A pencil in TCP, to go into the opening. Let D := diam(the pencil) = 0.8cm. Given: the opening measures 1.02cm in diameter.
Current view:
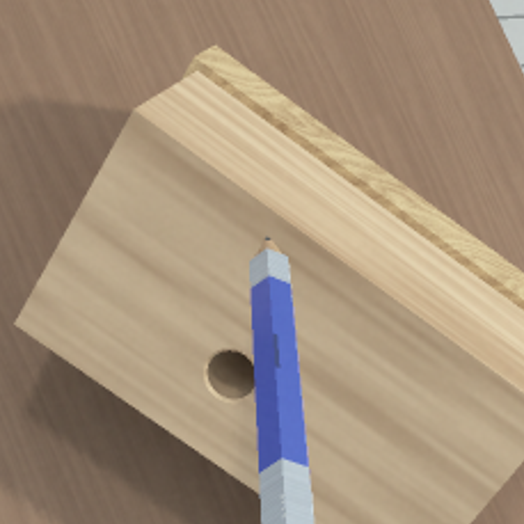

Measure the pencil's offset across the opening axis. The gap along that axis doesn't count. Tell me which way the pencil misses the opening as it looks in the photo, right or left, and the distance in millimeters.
Right, 9.0 millimeters
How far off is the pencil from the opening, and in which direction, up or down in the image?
29.1 mm up
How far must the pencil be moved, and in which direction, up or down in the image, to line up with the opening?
29.1 mm down
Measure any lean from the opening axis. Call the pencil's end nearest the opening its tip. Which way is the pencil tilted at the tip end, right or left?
Left
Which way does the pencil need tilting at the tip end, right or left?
Right
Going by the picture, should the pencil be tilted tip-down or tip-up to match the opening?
tip-down
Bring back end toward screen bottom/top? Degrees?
Toward screen top, 8.9°
